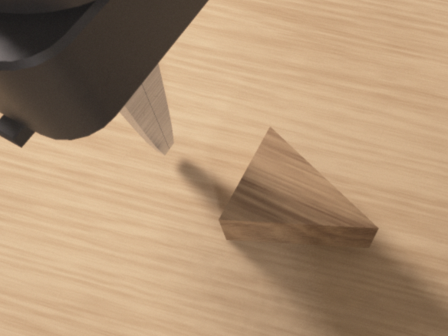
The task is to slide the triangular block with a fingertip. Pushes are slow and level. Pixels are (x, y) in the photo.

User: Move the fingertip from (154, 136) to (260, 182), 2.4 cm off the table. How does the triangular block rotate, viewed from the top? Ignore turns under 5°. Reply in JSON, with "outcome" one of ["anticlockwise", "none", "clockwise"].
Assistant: {"outcome": "none"}
